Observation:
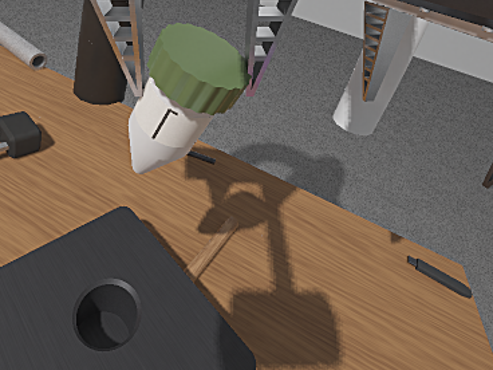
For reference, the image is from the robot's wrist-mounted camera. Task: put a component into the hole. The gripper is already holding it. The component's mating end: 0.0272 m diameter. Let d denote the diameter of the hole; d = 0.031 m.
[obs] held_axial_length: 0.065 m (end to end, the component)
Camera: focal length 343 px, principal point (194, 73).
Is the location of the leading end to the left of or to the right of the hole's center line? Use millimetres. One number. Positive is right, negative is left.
0
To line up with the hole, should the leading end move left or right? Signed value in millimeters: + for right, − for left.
0
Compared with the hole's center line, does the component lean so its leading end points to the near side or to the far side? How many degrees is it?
far side, 9 degrees
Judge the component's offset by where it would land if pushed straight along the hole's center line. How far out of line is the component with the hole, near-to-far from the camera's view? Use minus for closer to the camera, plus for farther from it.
+10 mm
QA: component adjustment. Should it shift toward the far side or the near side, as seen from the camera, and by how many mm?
Near side, 10 mm
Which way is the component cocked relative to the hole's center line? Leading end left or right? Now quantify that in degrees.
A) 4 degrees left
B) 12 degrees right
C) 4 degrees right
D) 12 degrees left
D
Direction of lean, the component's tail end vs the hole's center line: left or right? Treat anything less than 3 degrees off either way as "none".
right
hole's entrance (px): (108, 311)
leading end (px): (139, 167)
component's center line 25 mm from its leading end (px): (161, 130)
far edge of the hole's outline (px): (114, 282)
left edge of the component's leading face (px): (132, 164)
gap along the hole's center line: 89 mm
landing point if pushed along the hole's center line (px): (112, 291)
